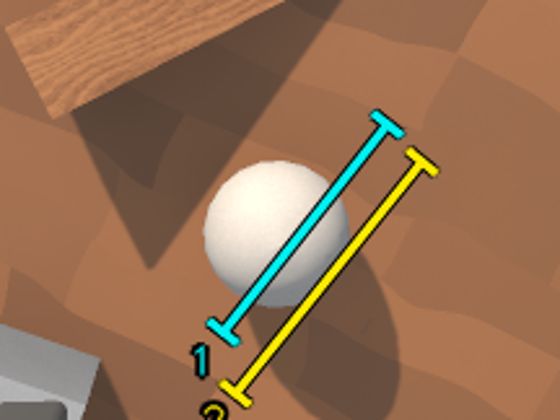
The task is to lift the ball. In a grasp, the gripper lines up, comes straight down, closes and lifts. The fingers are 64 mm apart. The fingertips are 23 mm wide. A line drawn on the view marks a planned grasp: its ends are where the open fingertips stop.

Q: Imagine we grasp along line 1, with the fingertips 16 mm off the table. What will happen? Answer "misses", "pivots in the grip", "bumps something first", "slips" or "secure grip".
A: secure grip
